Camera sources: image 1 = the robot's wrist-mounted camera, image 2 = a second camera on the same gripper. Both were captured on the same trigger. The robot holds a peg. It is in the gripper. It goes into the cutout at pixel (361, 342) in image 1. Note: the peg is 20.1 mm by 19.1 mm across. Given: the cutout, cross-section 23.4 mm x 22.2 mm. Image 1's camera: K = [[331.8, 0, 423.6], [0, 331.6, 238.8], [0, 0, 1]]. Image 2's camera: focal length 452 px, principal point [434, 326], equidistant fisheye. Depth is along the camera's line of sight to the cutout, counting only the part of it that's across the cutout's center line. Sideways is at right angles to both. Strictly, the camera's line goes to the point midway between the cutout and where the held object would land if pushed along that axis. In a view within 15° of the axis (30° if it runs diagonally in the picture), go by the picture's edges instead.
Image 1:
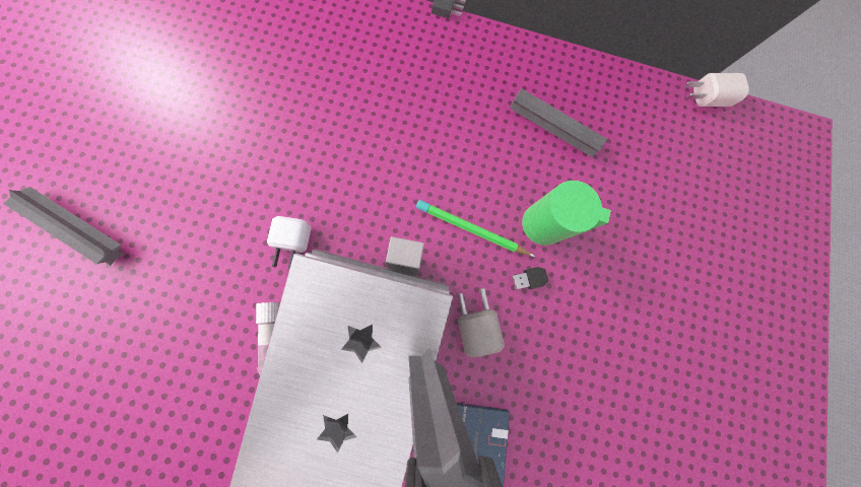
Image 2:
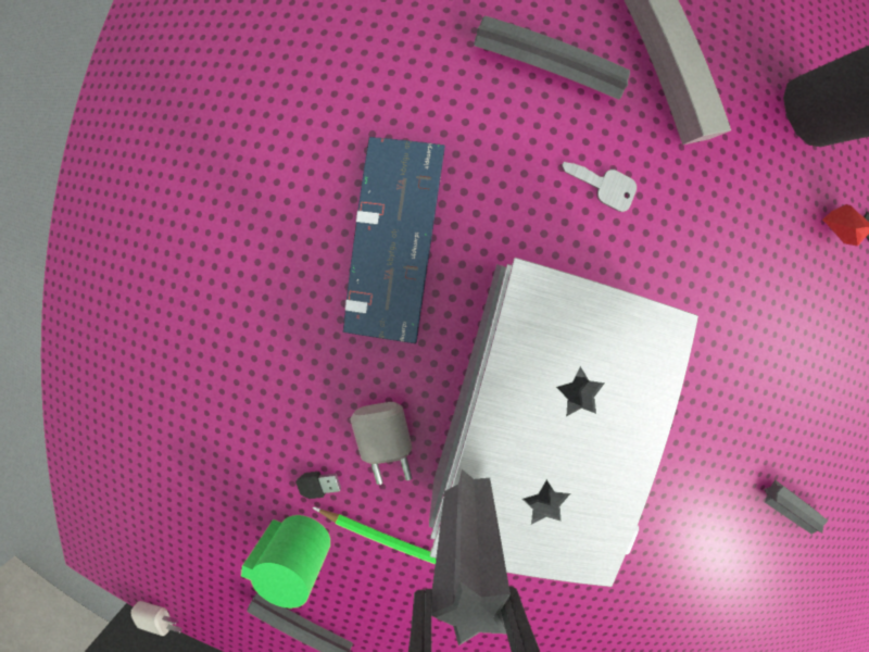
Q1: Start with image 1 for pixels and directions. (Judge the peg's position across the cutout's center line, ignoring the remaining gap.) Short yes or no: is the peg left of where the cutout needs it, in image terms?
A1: No

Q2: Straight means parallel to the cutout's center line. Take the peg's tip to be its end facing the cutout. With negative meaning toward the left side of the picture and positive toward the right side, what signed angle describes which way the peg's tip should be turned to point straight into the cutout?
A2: +3°

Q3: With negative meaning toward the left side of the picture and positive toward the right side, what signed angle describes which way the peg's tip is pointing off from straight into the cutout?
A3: -3°

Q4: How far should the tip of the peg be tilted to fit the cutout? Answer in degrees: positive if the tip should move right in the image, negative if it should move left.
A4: +3°

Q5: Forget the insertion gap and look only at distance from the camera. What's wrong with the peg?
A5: Too far from the camera.

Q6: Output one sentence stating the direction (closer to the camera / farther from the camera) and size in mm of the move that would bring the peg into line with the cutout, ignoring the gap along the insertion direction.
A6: Move it 3 mm closer to the camera.

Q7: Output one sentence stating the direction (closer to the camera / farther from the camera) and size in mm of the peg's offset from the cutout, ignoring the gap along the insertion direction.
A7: The peg is 3 mm farther from the camera.

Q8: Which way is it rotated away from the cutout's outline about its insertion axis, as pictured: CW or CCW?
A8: CCW

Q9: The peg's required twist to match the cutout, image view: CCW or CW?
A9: CW
